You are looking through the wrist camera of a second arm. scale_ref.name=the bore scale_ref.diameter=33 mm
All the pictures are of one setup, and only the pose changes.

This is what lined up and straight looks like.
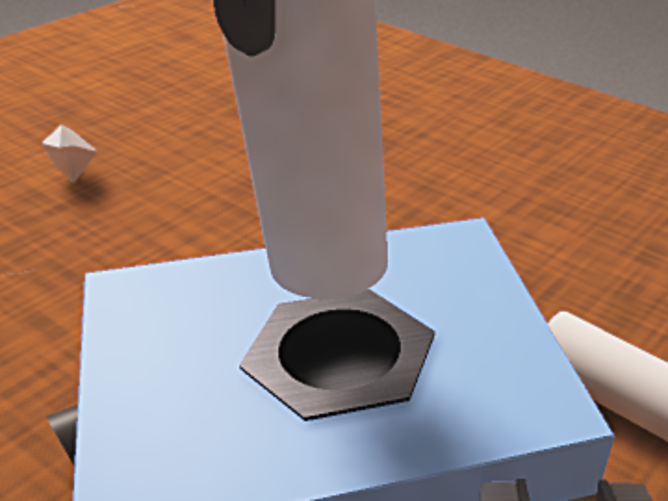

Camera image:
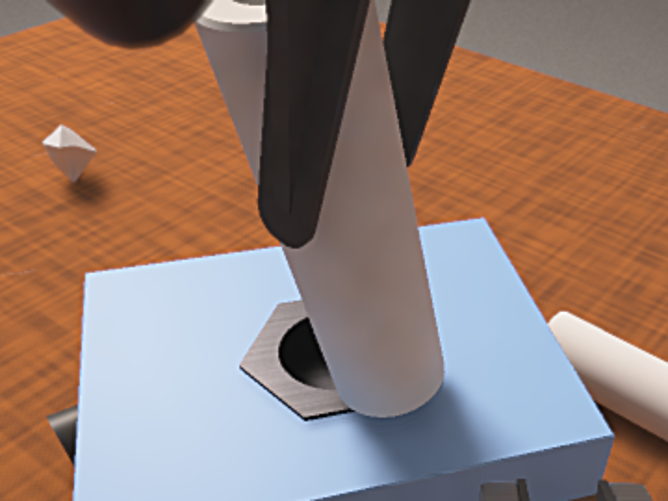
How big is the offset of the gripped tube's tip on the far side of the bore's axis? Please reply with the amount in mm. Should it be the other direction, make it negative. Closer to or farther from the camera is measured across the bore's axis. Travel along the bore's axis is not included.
-15
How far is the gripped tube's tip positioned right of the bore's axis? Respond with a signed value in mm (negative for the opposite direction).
12
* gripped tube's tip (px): (390, 373)
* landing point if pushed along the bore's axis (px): (390, 380)
